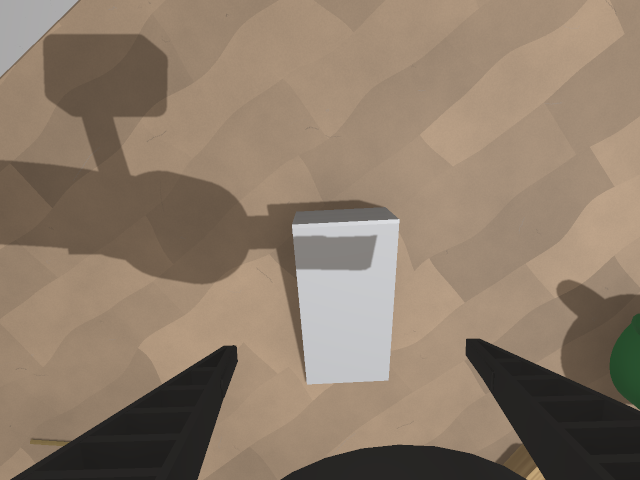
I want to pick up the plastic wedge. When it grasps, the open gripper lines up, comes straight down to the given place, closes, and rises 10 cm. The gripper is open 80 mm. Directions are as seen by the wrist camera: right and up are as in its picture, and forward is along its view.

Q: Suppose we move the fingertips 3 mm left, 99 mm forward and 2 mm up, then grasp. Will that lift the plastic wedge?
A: Yes.

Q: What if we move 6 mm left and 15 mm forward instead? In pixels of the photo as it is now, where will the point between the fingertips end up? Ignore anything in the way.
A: (333, 339)

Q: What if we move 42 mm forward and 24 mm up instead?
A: (344, 271)
